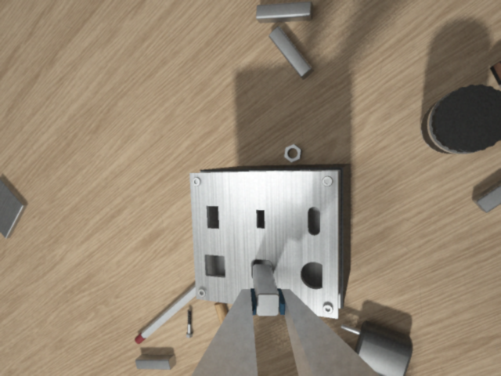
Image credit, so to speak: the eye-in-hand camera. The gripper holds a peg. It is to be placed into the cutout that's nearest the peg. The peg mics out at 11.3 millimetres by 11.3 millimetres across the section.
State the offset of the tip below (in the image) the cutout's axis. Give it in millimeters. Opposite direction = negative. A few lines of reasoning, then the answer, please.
Tip at (262, 273), cutout at (261, 270)
Gap along the axis ≈ 2.1 mm
Pushed straight in, it lands at (263, 271)
Its miss has a component of 1.2 px toward the bottom of the picture
Scale that way ≈ 1.56 px/mm
Offset = 1.2 / 1.56 = 0.8 mm
Final answer: +0.8

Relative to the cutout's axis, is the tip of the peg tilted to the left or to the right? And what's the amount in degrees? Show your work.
Tip at (262, 273)
30 mm back along its center line: (265, 293)
If it were straight, that would be at (244, 292)
The difference has a component of 20.3 px to the right
At about 1.82 px/mm, that's 20.3 / 1.82 = 11.2 mm
Its back end leans asin(11.2 / 30) = 22° that way, so its tip points to the left
Final answer: Left, 22°
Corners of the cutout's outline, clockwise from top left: (251, 259), (271, 261), (272, 281), (252, 279)
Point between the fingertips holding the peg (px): (265, 293)
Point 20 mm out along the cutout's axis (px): (250, 282)
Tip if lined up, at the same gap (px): (260, 271)
